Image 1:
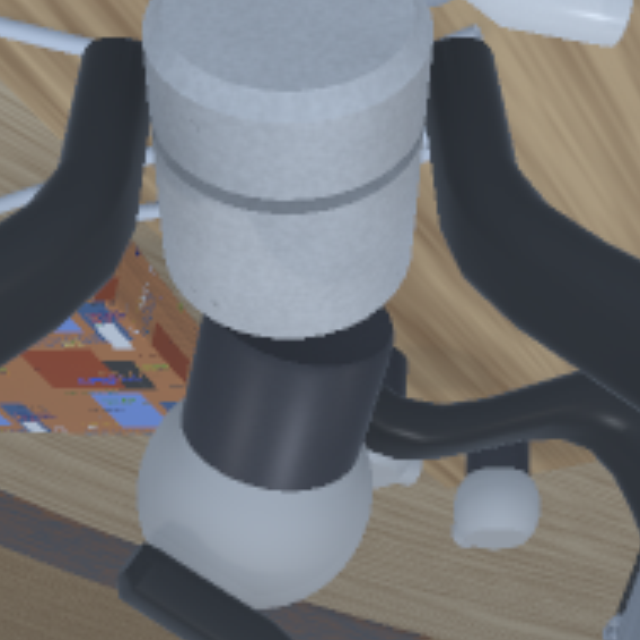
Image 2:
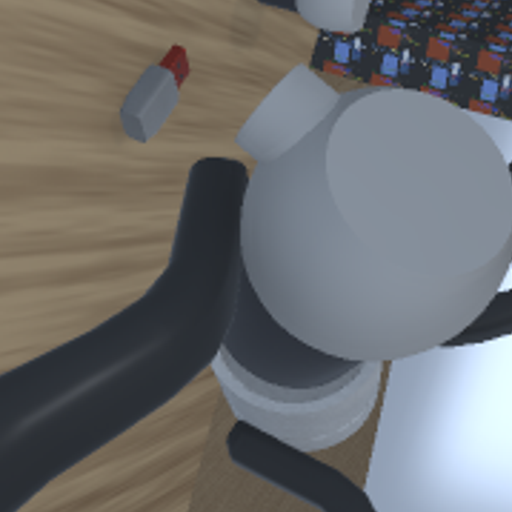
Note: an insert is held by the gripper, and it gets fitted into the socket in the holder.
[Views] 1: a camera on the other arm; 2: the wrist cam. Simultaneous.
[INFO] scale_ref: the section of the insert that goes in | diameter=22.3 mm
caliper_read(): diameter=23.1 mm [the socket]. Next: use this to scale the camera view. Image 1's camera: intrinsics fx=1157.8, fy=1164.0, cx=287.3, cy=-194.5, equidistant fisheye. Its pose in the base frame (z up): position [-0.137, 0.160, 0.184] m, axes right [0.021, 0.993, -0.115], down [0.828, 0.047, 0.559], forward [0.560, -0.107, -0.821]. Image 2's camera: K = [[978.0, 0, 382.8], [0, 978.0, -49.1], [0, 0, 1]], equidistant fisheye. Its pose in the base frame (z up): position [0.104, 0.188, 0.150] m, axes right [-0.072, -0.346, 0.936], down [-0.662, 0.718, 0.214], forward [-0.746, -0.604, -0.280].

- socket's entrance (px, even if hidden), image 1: (287, 239)
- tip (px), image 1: (302, 310)
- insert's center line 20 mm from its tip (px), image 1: (269, 438)
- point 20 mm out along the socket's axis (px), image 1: (287, 345)
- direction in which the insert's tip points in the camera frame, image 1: [0.20, -0.97, -0.16]
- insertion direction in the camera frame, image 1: [0.00, -0.89, -0.46]
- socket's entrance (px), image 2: (293, 325)
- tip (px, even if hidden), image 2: (289, 312)
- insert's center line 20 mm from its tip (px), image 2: (344, 258)
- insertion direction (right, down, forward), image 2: [-0.04, 0.64, 0.77]
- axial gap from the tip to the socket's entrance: 11.8 mm
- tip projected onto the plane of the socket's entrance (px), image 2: (293, 337)
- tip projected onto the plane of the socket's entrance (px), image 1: (303, 245)

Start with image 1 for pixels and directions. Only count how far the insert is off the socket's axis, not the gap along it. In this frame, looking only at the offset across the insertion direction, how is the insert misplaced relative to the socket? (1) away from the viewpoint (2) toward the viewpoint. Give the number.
2

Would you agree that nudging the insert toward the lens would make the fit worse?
Yes

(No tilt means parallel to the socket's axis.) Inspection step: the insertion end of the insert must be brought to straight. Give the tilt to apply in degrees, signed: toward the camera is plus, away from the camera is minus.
19°

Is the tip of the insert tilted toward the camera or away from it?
away

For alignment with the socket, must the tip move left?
yes

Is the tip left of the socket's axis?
no
